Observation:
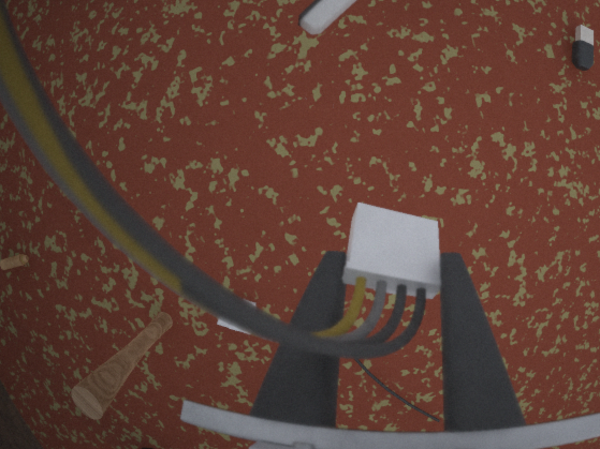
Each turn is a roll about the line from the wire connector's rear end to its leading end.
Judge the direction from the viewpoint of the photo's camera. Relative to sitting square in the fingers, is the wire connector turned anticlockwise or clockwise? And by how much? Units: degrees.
Clockwise, 20°
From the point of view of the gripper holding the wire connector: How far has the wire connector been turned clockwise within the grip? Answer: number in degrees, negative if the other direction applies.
20
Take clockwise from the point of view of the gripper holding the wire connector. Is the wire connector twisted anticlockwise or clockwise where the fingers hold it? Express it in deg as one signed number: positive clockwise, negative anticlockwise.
20
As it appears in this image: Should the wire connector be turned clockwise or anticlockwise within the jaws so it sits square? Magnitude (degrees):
Anticlockwise, 20°
